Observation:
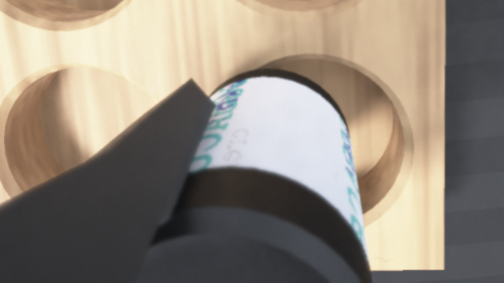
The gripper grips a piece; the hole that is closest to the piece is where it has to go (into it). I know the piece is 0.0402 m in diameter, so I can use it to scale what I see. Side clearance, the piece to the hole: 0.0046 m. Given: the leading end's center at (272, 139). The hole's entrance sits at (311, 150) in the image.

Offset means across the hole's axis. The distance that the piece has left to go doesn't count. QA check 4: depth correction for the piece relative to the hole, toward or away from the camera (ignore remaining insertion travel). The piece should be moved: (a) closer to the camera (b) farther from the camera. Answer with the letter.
b
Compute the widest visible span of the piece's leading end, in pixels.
138
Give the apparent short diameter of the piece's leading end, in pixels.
126
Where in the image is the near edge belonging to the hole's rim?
(320, 61)
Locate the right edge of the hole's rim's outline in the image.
(405, 160)
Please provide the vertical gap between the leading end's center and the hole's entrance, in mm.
1
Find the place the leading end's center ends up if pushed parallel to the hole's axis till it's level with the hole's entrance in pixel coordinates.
(272, 136)
